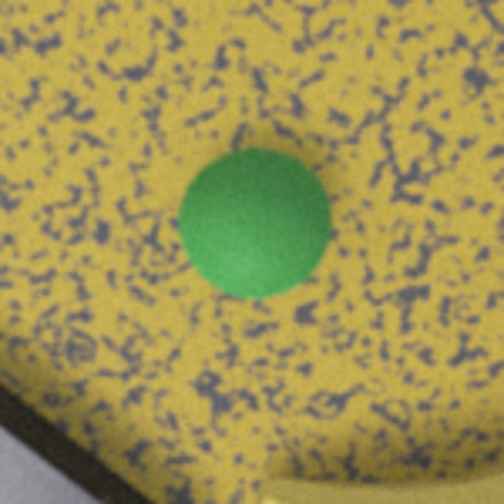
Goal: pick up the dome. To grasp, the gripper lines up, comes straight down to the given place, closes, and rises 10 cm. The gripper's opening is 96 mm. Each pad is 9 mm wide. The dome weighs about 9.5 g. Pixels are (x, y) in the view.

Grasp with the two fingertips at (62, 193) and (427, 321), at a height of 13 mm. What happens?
It slips out of the fingers as they lift.
